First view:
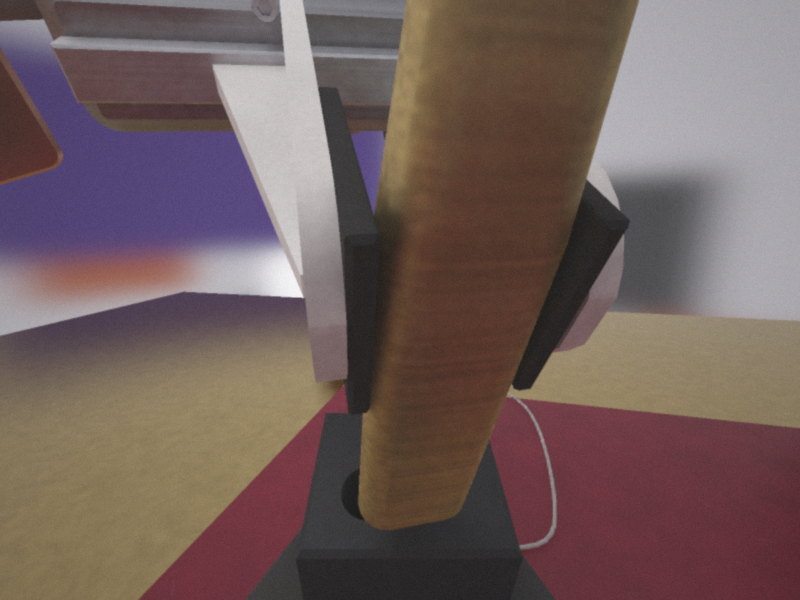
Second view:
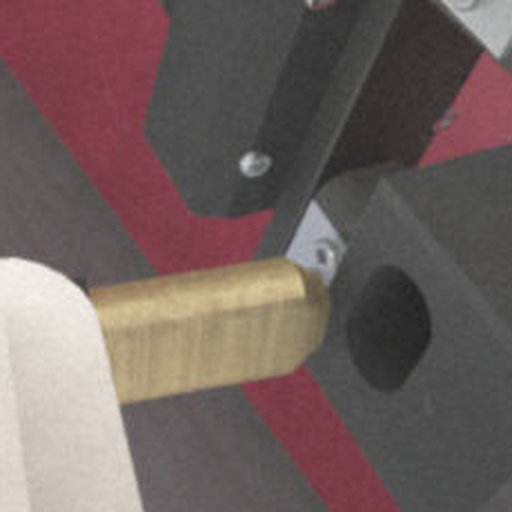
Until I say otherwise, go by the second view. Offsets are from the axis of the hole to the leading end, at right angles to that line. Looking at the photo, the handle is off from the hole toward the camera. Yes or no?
No
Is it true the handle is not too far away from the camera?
No
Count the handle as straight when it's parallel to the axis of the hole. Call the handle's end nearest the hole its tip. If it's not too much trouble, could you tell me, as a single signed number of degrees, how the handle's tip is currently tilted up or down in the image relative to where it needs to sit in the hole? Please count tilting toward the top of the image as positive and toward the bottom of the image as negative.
-6.7°
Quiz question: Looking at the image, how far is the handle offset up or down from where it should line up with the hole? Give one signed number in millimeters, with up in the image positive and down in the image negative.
+4.6 mm
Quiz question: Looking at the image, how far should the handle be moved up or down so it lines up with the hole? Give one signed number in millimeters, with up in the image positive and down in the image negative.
-4.6 mm
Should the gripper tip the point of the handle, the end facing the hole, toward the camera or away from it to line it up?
Away from it
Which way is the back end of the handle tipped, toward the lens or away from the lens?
Away from the lens
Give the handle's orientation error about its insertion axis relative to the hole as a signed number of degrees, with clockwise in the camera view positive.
-11.7°
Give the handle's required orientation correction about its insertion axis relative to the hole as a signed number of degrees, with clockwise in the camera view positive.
11.7°
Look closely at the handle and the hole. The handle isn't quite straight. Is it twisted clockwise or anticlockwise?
anticlockwise
